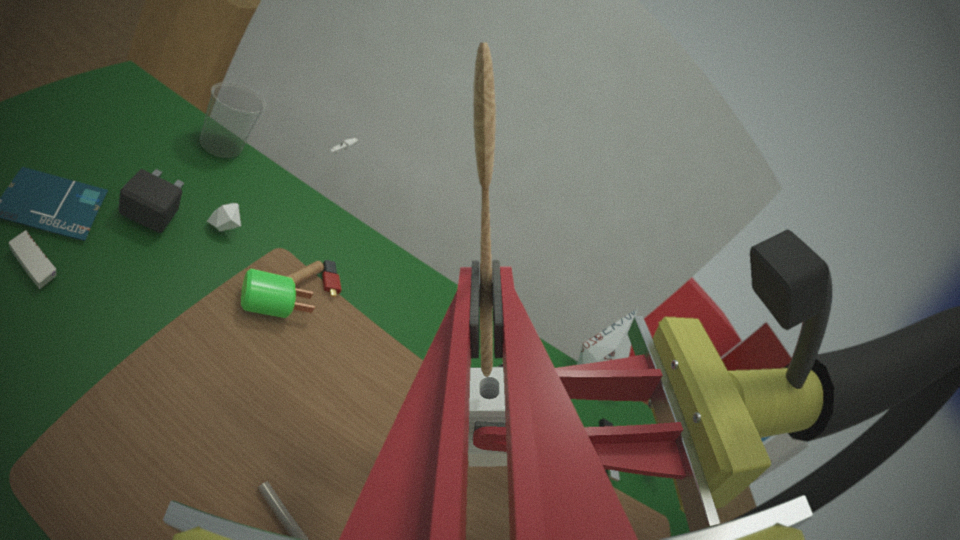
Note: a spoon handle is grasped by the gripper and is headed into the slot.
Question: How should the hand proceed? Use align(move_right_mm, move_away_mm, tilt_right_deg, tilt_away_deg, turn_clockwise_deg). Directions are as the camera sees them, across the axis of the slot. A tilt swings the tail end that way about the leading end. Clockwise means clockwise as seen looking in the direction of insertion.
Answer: align(1.1, -0.2, 0, 0, 0)

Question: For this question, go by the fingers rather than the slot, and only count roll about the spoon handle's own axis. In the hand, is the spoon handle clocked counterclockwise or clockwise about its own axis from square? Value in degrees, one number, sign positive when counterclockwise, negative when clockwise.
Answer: 0

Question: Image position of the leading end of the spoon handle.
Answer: (486, 372)

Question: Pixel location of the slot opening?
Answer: (489, 387)

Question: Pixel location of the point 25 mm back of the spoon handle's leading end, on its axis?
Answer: (486, 327)

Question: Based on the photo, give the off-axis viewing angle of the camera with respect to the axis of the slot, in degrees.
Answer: 39 degrees

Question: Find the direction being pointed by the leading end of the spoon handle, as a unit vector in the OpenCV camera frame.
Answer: [0.02, 0.84, 0.55]

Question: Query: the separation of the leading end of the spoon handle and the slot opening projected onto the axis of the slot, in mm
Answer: 10 mm

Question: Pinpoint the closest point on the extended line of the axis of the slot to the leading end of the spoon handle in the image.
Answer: (489, 372)

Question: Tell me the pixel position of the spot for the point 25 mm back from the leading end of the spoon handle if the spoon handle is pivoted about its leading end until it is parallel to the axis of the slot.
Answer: (486, 327)

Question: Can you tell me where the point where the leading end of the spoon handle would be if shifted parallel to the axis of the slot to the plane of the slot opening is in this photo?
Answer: (486, 387)
